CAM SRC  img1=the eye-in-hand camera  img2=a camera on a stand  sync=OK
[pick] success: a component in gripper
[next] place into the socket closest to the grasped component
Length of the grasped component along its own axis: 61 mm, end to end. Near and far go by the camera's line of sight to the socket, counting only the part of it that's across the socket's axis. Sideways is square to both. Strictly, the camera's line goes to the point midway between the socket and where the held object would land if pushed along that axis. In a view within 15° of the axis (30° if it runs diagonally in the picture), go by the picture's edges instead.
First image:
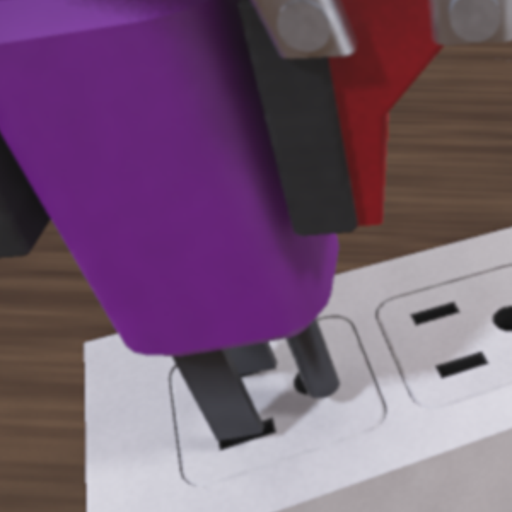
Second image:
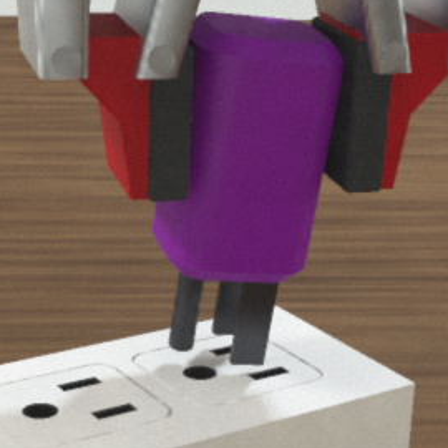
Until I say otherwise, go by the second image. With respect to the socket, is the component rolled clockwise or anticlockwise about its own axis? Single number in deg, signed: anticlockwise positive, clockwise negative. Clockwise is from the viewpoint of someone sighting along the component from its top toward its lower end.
-18
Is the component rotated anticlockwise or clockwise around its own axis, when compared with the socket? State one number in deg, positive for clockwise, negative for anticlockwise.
18
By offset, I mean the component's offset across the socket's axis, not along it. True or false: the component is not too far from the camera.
False
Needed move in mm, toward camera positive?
2.4 mm
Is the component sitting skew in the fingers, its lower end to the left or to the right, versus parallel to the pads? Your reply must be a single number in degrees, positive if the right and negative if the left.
-6
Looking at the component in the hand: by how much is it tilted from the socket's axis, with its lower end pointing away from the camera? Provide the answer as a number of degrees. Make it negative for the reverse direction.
2
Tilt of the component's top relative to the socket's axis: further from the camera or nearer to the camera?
Nearer
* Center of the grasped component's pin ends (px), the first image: (284, 395)
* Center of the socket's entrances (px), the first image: (275, 391)
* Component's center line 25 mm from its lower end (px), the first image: (223, 256)
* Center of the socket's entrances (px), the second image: (226, 366)
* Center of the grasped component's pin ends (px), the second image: (210, 348)
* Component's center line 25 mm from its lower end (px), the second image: (231, 223)
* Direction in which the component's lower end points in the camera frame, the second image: [-0.15, 0.91, 0.39]
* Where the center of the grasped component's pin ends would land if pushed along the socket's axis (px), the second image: (210, 360)
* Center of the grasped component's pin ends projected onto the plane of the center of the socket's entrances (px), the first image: (288, 406)
